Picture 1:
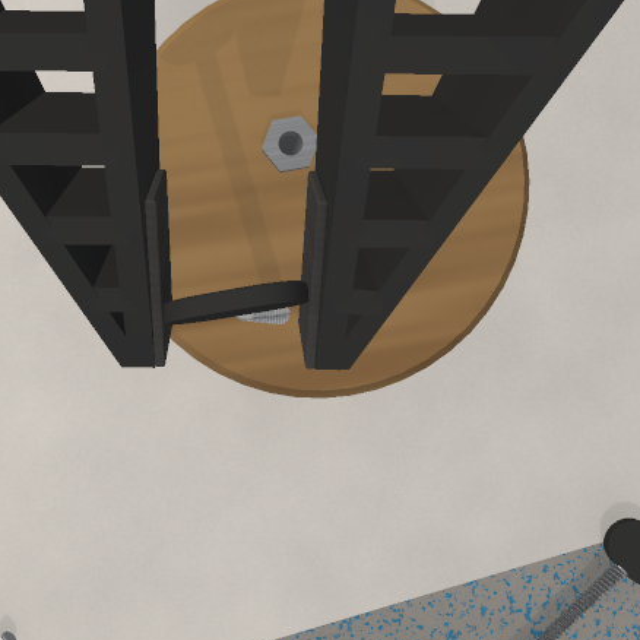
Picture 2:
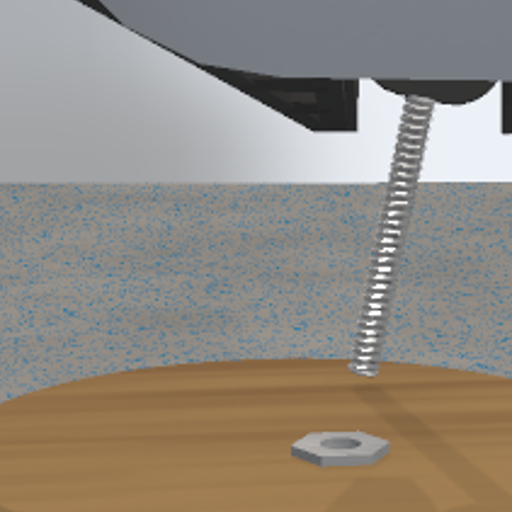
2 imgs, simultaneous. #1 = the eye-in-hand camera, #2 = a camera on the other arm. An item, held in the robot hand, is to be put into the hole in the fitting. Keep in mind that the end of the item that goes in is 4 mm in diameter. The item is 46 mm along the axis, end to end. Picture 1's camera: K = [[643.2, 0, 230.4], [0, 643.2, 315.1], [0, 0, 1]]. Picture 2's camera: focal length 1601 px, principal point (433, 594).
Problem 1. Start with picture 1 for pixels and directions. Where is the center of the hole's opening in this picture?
(290, 143)

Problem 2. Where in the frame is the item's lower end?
(279, 313)

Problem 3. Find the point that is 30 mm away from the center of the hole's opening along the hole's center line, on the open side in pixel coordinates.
(309, 88)

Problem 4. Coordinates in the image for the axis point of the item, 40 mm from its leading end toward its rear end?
(235, 303)

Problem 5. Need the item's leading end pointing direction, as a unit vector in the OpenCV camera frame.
[0.21, 0.03, 0.98]

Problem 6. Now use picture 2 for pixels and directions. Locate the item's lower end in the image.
(362, 372)

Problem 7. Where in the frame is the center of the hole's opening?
(340, 443)

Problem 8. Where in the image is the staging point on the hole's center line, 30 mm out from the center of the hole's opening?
(339, 154)

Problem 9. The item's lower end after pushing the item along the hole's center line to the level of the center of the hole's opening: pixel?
(362, 376)

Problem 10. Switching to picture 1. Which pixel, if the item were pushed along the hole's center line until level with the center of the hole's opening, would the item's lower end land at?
(279, 313)

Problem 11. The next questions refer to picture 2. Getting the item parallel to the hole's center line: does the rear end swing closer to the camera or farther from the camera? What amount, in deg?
Farther, 3°

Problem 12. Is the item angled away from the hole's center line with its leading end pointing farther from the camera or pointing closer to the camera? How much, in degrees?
Farther, 3°

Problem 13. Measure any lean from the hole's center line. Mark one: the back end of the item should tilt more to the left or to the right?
left

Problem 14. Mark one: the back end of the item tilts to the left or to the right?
right

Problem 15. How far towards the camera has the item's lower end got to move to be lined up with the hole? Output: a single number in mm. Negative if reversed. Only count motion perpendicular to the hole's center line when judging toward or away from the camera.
30.8

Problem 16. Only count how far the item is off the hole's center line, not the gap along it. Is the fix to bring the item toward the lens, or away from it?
Toward the lens, 30.8 mm.
